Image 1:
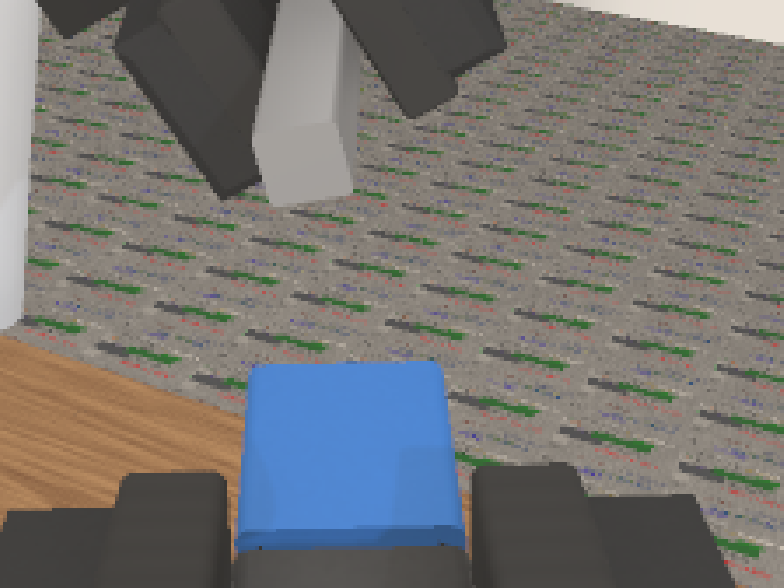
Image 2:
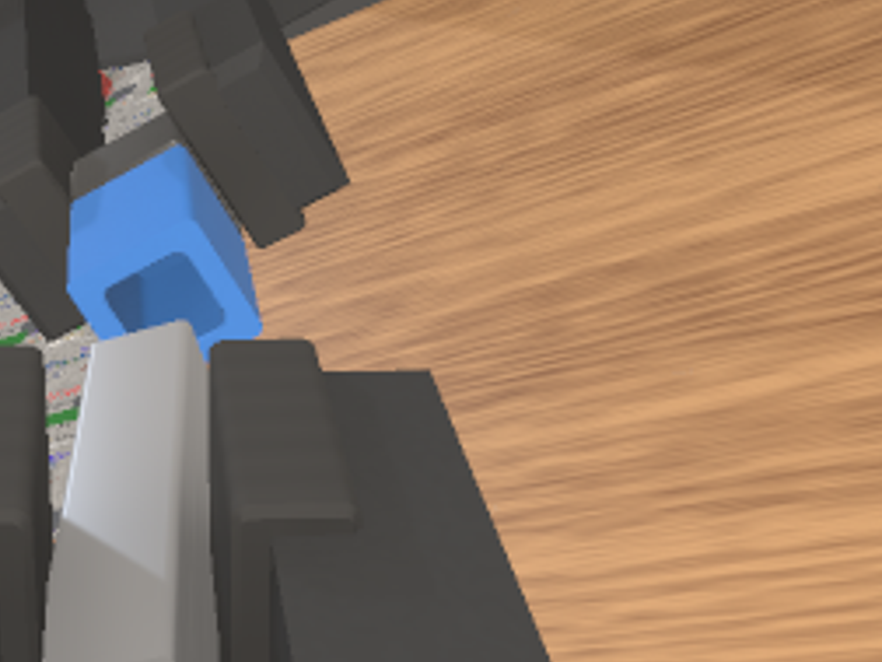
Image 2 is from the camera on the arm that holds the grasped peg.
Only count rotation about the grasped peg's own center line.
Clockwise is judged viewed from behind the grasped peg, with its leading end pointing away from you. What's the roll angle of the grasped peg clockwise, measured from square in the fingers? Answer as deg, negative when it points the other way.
-18
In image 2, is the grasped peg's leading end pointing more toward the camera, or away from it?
away
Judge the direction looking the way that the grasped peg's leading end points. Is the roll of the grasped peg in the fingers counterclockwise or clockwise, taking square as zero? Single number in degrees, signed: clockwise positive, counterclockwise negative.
-18
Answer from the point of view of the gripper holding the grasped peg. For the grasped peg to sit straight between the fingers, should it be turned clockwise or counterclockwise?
clockwise
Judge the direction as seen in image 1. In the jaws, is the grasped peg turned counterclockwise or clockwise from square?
clockwise
